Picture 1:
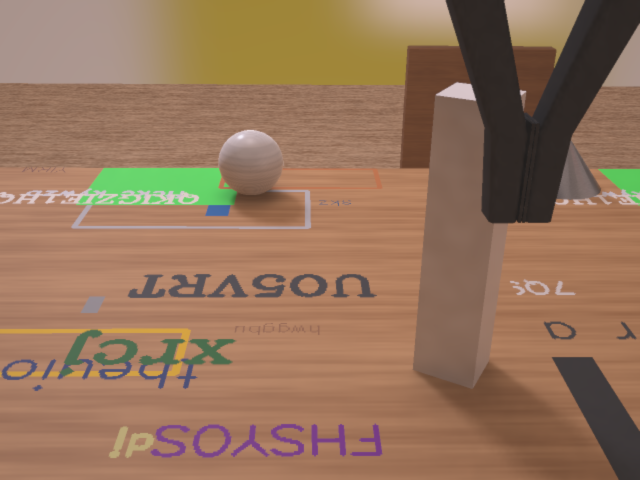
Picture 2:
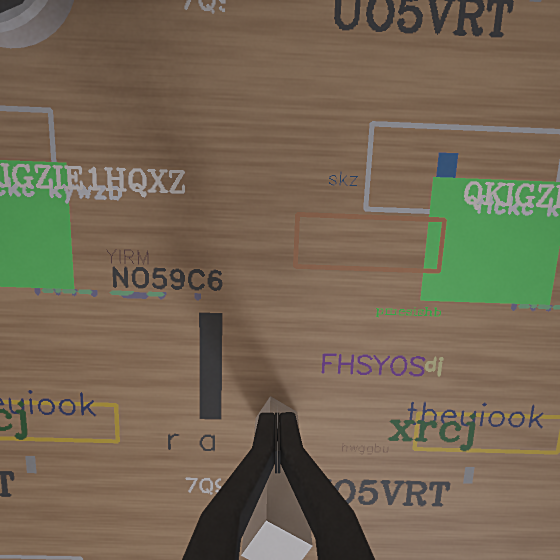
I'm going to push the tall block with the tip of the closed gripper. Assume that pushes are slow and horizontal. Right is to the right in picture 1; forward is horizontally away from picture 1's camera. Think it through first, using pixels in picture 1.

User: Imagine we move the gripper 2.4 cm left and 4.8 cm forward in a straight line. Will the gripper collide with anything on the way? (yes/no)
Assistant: Path of the gripper's tip: (515, 215) to (409, 158)
Height above the table: 8.5 cm to 8.5 cm
After 3.6 cm, a finger hits the tall block at (476, 100).
Answer: yes
